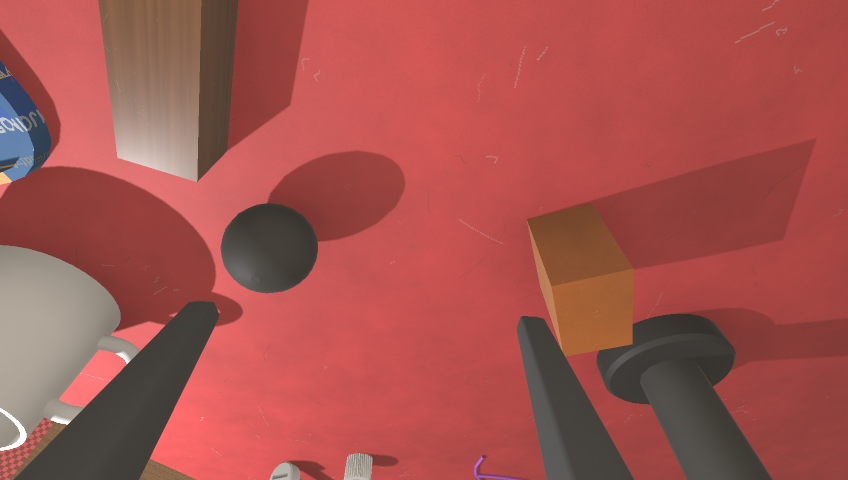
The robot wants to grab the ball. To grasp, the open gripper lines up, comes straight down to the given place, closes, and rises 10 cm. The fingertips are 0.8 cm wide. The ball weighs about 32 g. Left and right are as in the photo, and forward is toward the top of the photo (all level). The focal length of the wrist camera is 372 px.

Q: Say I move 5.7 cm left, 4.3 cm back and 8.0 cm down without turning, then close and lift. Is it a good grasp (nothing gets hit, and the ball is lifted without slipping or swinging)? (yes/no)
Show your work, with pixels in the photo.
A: Open fingertips: (204, 246) and (366, 254)
Their height above the table: 2.7 cm
Way in: clear.
The fingers overlap it by 2.0 cm from their tips.
Width at the pads: 4.5 cm
Once gripped, the pads press on it about 10° from head-on.
Weight: about 32 g
Center of mass: (271, 248), 0.2 cm horizontally from the middle of where it's gripped
The pads can hold that.
Answer: yes
